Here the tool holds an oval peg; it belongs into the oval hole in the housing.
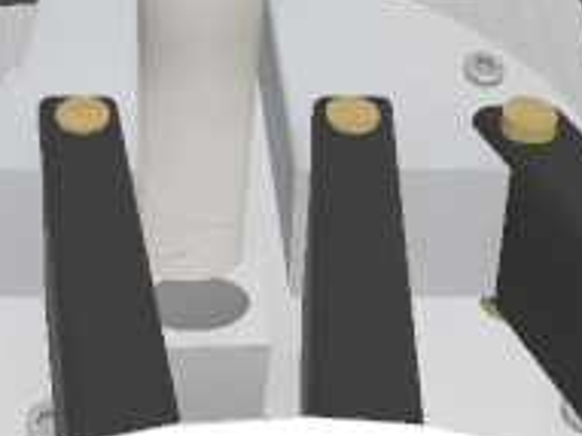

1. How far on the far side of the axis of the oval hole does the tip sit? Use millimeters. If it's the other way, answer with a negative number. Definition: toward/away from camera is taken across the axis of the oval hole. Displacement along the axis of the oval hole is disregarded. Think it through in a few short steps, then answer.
Tip at [187, 258], oval hole at [194, 302]
Gap along the axis ≈ 15.6 mm
Pushed straight in, it lands at [183, 331]
Its miss has a component of 30.1 px toward the camera
Scale that way ≈ 7.06 px/mm
Offset = 30.1 / 7.06 = 4.3 mm
Final answer: -4.3
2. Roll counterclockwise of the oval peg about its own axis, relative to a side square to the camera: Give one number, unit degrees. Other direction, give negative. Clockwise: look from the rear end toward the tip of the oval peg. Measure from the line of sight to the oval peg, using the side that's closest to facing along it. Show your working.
Across its tip, its midline runs from [139, 258] to [235, 258]
Square to the camera, that would run from [139, 254] to [235, 261]
So it's rolled about 5° counterclockwise
Final answer: 5
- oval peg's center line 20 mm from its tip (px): [193, 151]
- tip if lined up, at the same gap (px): [198, 228]
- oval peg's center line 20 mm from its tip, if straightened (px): [193, 151]
